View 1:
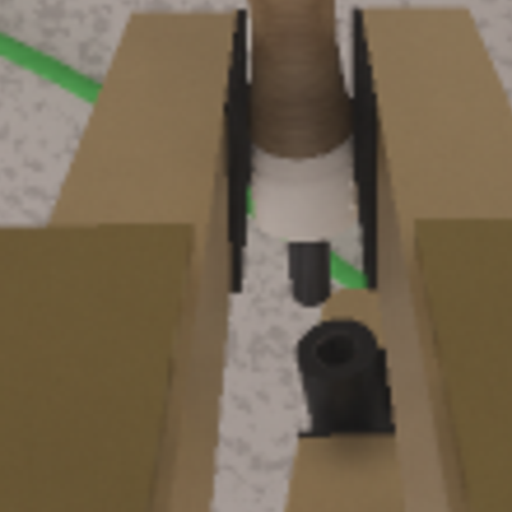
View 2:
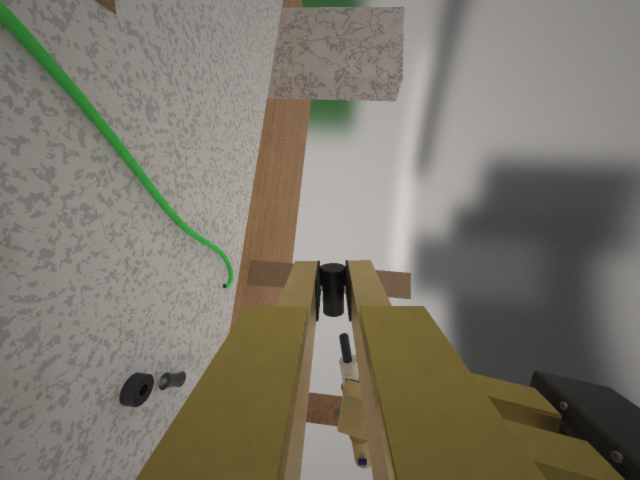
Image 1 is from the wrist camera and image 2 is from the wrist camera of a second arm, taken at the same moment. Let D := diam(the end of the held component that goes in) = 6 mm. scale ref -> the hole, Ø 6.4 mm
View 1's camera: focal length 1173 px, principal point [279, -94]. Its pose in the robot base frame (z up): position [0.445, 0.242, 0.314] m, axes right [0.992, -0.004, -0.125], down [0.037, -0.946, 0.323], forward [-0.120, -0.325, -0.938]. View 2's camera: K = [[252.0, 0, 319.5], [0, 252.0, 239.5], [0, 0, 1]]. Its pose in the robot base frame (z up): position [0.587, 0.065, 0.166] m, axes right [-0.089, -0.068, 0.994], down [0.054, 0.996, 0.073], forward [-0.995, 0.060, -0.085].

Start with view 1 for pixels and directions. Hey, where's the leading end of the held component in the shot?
[311, 293]
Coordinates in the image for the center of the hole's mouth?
[336, 348]
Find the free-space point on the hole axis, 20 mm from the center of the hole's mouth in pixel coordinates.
[314, 245]
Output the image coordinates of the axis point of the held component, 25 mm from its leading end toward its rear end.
[303, 168]
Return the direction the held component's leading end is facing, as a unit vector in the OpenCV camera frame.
[0.06, 0.85, 0.53]
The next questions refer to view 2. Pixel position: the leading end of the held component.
[343, 335]
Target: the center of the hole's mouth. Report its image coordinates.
[333, 311]
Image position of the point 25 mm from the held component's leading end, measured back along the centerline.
[349, 372]
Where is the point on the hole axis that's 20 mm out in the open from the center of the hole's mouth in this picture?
[333, 340]
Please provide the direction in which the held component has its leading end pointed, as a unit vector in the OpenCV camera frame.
[-0.17, -0.98, -0.06]
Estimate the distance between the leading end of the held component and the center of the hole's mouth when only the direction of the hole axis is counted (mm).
16.3 mm
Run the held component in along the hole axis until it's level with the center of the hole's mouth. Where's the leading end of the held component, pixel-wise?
[343, 311]
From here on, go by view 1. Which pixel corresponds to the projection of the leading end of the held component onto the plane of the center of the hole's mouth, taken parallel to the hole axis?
[329, 378]
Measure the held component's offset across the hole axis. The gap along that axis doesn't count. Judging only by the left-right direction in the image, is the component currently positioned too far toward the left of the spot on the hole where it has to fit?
Yes
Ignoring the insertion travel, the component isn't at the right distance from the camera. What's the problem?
It's too close to the camera.
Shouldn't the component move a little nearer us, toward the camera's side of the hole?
No
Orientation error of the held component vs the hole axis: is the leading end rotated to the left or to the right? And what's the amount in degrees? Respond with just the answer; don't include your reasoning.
left, 6°
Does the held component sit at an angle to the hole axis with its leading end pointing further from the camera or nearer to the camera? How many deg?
further, 11°
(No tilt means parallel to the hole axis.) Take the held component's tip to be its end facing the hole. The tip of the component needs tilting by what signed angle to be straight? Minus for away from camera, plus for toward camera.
+11°
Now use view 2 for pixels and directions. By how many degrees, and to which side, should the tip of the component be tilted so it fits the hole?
9° to the right
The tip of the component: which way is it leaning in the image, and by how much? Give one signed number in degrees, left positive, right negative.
9°
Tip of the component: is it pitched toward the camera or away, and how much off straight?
Away, 8°
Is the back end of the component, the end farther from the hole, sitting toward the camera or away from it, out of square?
Toward the camera
